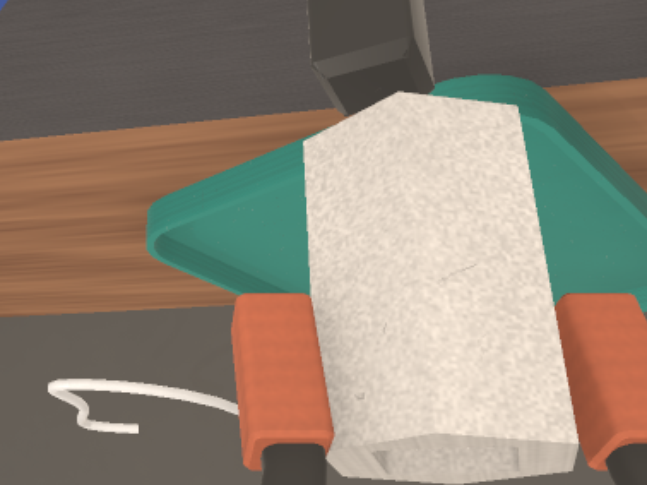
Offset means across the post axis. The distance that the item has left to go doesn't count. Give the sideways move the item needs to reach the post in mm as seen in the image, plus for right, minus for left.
-3.5 mm
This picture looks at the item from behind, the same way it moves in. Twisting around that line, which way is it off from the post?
Clockwise.
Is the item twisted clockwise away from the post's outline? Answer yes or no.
Yes
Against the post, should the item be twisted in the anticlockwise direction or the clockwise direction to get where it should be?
anticlockwise
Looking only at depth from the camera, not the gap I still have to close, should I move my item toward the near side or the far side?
Toward the far side.
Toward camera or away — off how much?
1.5 mm toward the camera.
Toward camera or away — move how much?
1.5 mm away from the camera.
